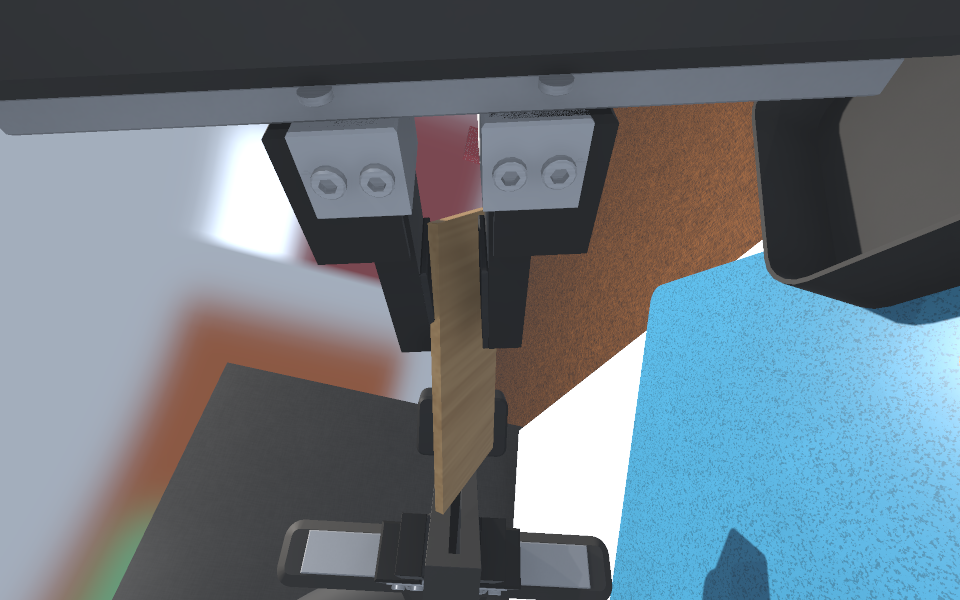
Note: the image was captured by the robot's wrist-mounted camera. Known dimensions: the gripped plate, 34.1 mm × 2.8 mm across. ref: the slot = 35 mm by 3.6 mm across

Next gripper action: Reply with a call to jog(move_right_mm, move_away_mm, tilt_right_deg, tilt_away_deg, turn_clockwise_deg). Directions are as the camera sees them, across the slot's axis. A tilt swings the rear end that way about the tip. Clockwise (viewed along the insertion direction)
jog(-2.7, -1.1, 4, 11, -29)
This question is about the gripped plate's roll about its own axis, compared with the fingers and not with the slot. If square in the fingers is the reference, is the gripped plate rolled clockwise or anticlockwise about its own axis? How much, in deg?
Clockwise, 29 degrees
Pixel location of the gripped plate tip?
x=466, y=476
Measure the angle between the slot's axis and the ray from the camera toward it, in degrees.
54 degrees
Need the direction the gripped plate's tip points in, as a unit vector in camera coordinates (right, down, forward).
[-0.01, 0.93, 0.36]
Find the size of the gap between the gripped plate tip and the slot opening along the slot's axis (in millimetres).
13.6 mm
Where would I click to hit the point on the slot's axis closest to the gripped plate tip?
x=458, y=477
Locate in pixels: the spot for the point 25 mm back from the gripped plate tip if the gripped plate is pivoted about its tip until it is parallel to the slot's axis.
x=472, y=405
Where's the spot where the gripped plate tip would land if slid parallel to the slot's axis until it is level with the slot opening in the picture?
x=463, y=513
